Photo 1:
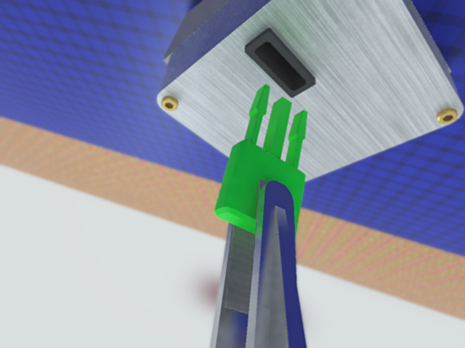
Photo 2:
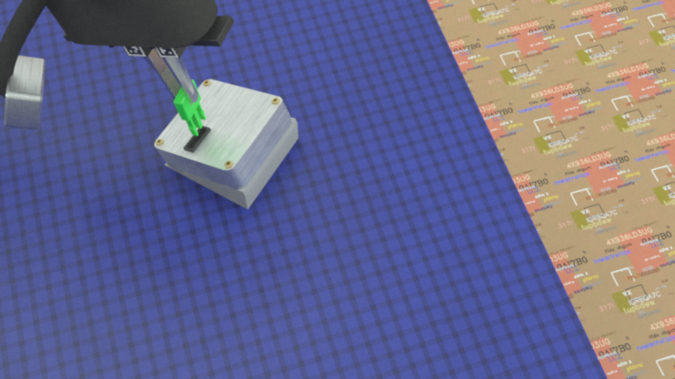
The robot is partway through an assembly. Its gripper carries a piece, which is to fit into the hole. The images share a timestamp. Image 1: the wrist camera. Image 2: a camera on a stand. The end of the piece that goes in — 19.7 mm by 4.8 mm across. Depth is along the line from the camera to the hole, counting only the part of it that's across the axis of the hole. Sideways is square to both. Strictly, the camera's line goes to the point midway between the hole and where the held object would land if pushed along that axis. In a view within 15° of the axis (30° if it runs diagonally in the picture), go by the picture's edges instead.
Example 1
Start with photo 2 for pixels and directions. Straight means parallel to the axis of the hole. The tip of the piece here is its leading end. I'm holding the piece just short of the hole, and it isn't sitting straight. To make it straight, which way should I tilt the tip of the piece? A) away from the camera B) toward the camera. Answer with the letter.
B
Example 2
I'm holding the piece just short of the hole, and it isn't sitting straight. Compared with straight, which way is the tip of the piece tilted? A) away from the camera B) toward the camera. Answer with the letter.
A
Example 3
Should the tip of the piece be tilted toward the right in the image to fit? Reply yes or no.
yes
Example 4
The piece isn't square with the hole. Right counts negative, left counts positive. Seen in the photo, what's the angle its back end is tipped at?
-5.3°
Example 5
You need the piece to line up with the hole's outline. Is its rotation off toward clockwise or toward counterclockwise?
It's off toward counterclockwise.
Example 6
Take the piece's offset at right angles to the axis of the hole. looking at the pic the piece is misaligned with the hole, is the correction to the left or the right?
to the left
